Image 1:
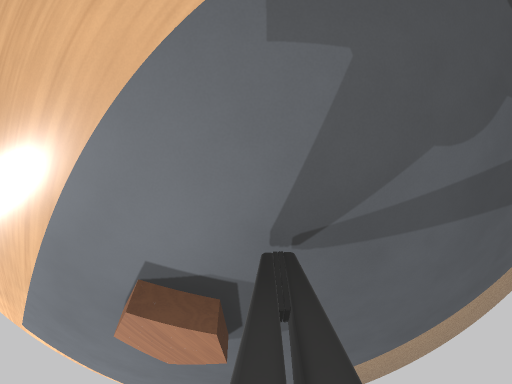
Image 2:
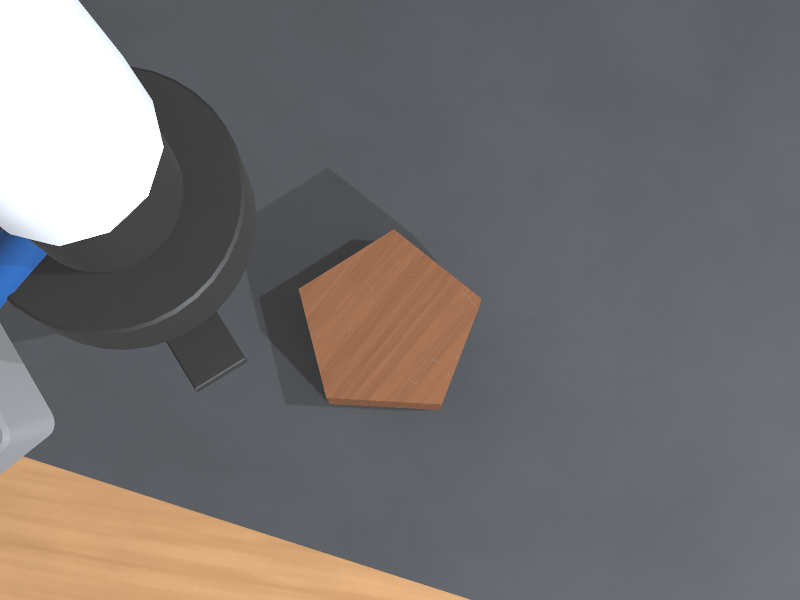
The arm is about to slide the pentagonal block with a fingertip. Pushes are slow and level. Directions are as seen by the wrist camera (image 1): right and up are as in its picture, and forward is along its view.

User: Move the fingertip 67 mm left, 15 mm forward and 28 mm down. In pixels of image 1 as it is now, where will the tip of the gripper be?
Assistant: (138, 296)

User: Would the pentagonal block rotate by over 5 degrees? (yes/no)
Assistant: yes

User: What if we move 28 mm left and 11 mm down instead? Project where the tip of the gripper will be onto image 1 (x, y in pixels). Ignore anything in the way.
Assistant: (204, 282)

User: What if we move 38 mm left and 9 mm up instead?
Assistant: (178, 234)
